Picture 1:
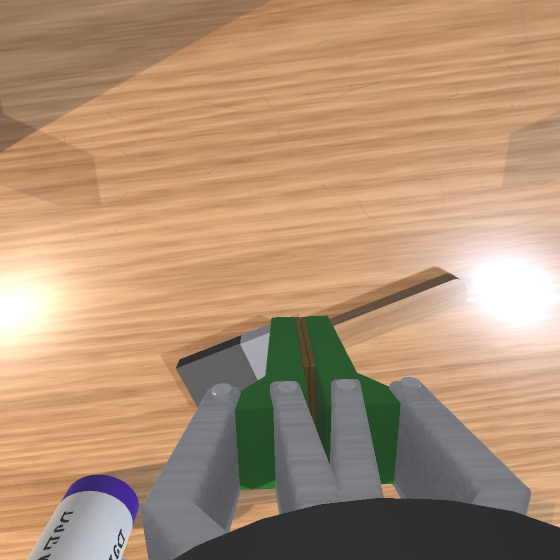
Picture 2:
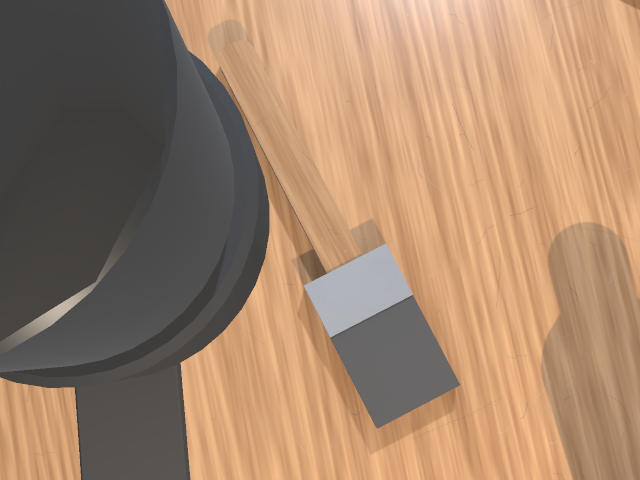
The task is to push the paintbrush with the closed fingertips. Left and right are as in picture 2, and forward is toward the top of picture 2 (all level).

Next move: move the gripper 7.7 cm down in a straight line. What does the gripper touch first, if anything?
Nothing
